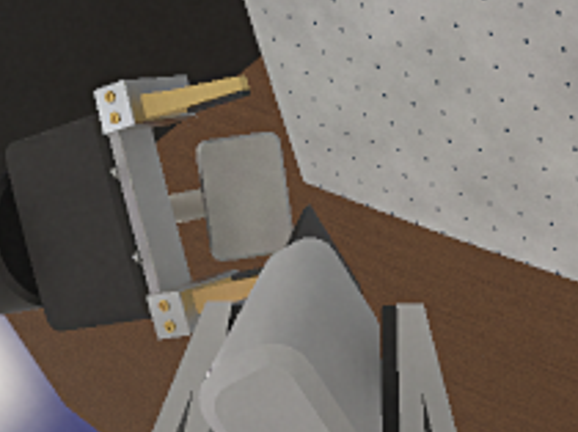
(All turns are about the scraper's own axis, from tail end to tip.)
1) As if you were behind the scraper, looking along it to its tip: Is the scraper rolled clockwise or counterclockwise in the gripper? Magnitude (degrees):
Counterclockwise, 31°
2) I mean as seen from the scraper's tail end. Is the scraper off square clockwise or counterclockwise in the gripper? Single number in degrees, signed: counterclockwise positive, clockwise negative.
31
